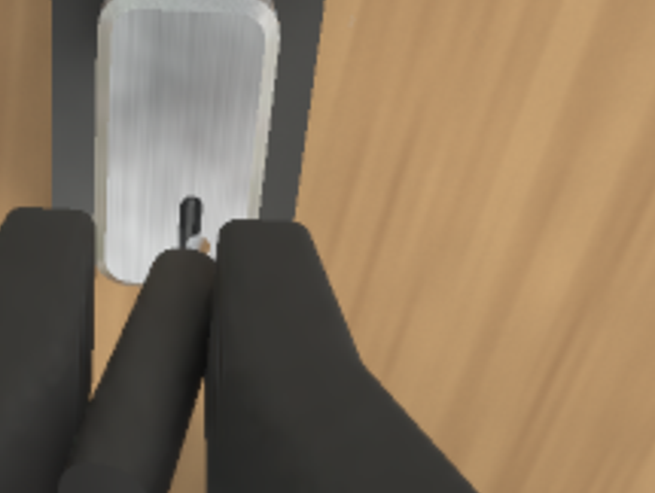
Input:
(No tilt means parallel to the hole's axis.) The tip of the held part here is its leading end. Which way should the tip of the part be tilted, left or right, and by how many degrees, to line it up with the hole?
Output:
Left, 11 degrees
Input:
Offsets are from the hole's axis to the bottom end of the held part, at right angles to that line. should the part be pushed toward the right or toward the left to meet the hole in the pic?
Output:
toward the left
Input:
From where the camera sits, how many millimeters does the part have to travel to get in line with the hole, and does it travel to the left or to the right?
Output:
1 mm, to the left
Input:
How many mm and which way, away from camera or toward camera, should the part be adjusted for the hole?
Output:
3 mm away from the camera.
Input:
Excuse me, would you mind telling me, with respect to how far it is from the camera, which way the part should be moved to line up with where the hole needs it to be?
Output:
Farther from the camera
